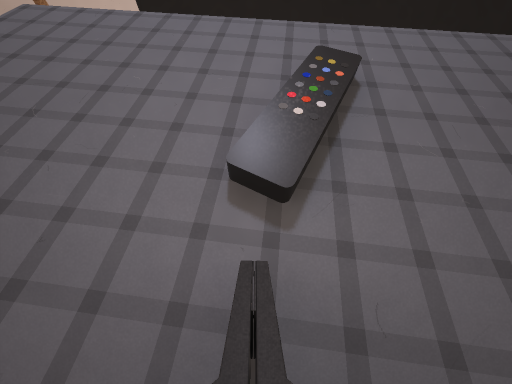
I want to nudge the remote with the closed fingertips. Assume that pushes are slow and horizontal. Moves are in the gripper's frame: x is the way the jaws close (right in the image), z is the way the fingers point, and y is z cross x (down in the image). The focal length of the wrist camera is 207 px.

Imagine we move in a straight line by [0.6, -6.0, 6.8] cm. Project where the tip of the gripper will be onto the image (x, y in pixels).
[264, 140]

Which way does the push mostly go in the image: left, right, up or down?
up

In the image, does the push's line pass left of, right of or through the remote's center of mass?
Left of it

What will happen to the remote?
It slides, and turns clockwise by about 10° (seen from above).

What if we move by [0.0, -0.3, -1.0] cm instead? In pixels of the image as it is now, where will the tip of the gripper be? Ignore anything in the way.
[253, 290]

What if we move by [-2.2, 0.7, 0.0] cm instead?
[206, 292]
